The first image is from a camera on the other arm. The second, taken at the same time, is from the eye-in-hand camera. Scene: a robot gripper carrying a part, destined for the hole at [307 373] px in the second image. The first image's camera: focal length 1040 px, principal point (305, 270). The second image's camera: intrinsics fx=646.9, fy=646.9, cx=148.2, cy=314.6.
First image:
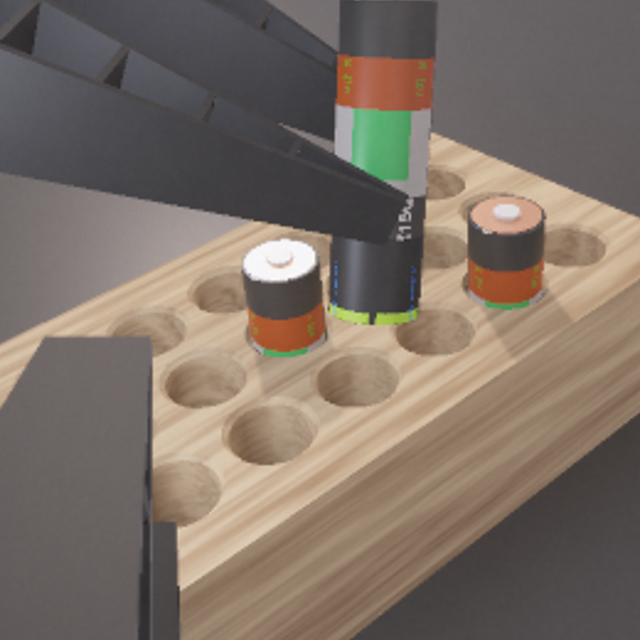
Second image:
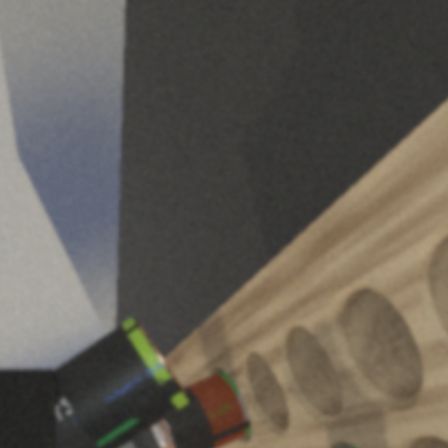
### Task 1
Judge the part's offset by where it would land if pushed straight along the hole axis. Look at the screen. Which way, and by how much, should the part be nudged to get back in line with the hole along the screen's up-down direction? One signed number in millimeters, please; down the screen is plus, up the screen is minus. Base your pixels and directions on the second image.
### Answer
+15 mm

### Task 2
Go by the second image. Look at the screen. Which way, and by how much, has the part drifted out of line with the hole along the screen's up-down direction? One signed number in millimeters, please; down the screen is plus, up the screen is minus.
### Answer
-15 mm

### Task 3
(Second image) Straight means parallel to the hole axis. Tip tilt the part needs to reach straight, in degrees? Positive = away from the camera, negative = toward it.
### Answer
+17°

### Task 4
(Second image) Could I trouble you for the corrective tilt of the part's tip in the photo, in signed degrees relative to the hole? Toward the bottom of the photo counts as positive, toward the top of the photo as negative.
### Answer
+11°

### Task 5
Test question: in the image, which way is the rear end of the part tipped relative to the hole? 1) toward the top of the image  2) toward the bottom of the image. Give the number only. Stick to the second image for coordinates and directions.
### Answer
2

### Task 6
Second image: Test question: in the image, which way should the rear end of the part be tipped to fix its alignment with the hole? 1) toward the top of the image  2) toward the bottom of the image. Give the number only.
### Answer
1

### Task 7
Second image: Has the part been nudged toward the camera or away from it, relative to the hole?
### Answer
Toward it

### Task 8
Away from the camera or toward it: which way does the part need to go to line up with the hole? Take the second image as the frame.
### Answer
away

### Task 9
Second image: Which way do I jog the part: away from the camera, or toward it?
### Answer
away
